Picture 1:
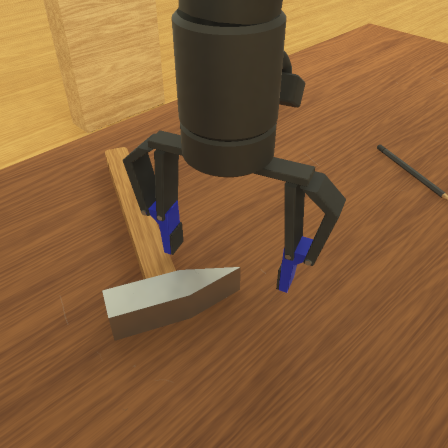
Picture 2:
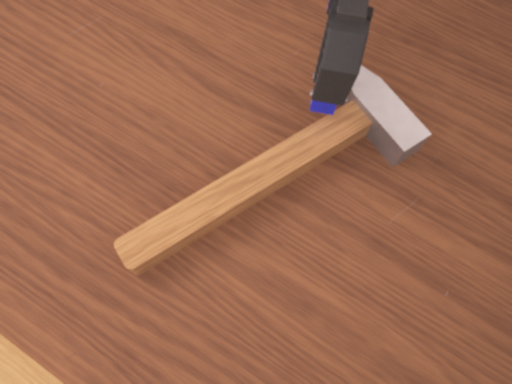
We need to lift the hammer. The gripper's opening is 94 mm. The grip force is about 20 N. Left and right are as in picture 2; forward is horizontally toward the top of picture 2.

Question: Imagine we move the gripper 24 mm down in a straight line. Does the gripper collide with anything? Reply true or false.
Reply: true
